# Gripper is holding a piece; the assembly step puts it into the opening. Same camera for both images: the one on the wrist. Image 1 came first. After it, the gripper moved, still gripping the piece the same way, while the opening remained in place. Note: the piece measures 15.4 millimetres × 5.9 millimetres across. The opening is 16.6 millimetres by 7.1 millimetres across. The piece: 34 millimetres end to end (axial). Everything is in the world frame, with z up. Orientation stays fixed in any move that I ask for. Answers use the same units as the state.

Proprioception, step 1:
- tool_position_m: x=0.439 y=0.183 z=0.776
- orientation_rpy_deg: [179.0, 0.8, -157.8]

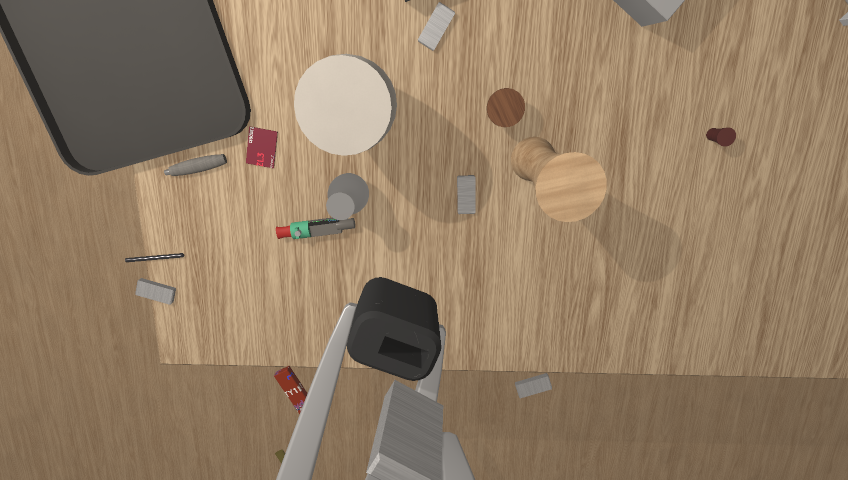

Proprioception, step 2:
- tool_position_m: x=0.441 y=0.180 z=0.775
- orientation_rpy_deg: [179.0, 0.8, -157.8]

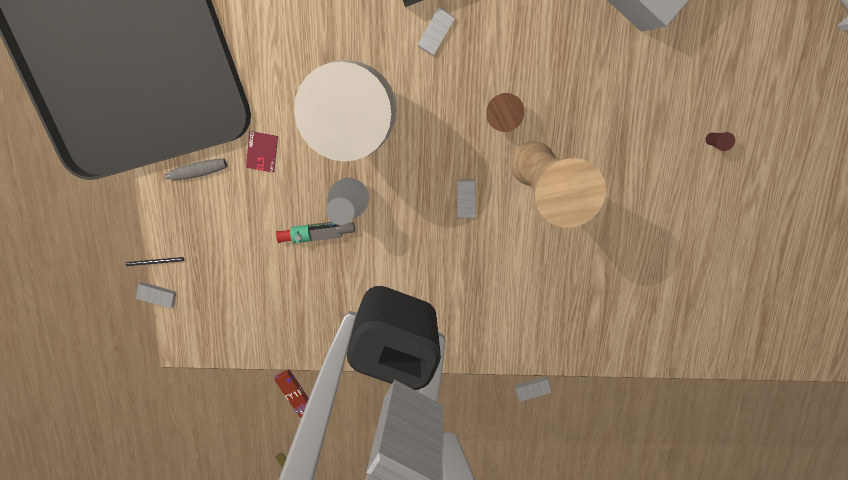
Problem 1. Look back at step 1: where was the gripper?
x=0.439 y=0.183 z=0.776

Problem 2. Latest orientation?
[179.0, 0.8, -157.8]
